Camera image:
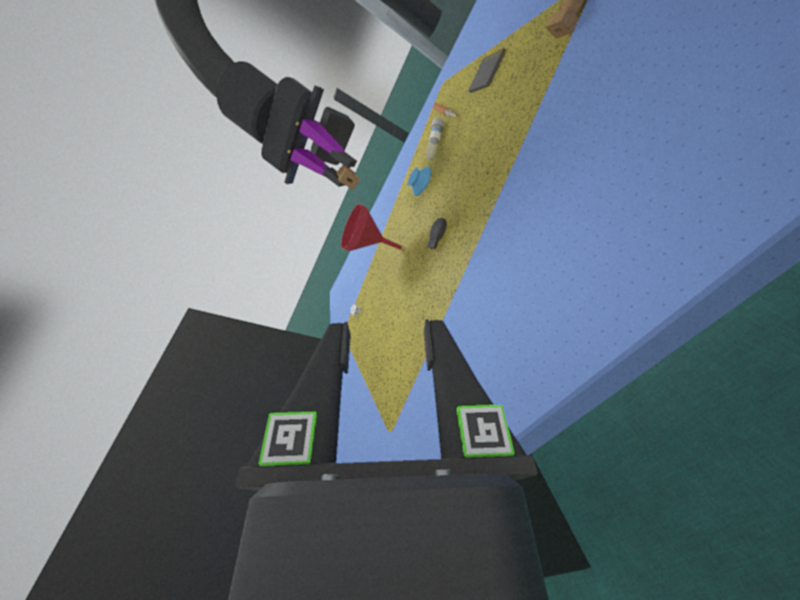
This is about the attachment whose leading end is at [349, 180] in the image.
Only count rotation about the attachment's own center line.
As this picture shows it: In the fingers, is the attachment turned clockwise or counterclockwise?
clockwise
